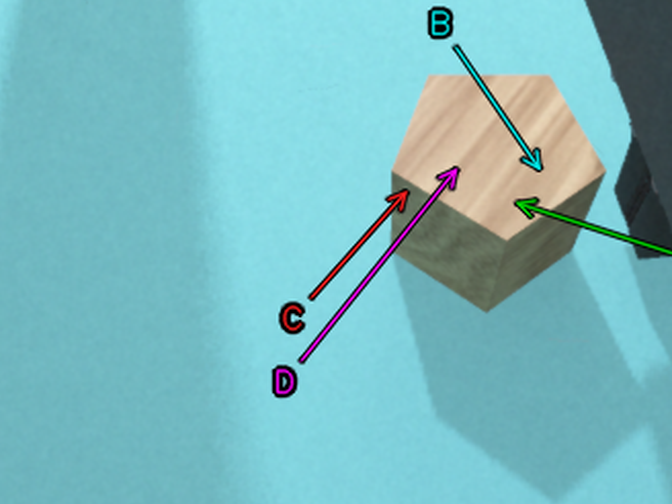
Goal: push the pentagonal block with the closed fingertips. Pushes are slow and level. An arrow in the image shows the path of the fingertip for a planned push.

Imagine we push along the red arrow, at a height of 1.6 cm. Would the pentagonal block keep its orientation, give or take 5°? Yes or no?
No
